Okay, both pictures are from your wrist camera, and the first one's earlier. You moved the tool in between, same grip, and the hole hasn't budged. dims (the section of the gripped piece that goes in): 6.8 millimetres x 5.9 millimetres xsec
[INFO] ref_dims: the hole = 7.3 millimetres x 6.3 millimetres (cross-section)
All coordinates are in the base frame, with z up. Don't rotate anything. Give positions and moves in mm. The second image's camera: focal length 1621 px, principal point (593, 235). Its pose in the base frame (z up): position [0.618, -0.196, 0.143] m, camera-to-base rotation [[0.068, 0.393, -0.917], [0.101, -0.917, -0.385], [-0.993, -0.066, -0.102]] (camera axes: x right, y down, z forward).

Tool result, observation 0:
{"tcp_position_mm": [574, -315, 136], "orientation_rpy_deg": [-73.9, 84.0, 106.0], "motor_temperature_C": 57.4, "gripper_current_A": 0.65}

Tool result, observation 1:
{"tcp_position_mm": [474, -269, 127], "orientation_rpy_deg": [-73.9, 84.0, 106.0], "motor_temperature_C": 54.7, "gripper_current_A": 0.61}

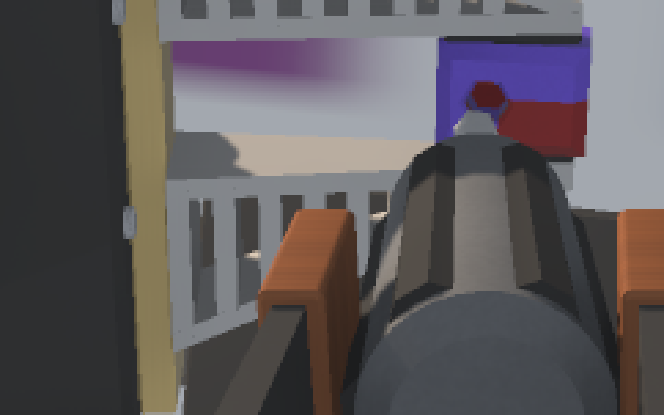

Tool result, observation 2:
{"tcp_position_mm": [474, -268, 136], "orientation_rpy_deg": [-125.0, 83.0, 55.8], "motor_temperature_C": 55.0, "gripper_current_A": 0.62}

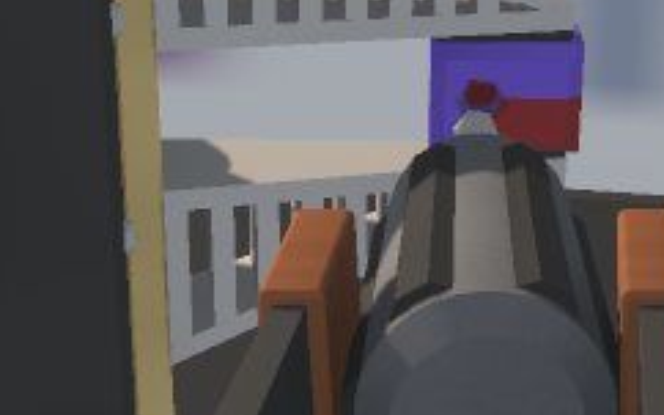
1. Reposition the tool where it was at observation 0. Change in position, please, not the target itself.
[100, -47, 0]
